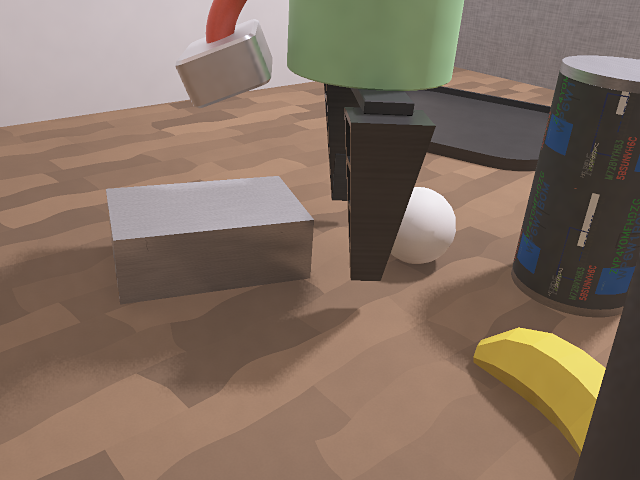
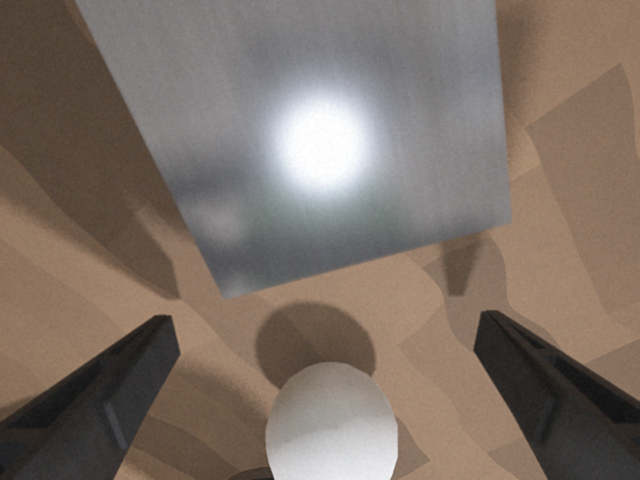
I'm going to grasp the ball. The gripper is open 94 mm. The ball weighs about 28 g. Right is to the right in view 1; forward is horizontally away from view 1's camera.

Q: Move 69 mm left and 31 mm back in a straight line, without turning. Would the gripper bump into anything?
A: Yes
